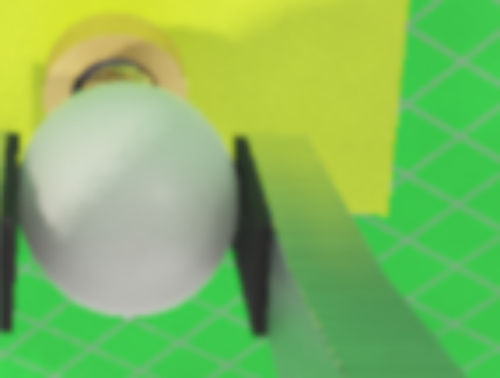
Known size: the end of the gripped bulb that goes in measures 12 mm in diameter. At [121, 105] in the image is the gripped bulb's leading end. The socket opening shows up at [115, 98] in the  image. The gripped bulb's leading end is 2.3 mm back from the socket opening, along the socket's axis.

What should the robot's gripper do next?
Tilt the gripped bulb's back end 10 degrees away from the camera, pivoting on its leading end. Move the gripped bulb 0.7 mm left. Then guide it straight in.
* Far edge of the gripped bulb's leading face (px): [122, 146]
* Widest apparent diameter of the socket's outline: 92 px
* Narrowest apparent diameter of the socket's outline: 80 px
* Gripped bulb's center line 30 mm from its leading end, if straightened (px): [127, 251]
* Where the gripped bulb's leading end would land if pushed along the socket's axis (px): [120, 96]
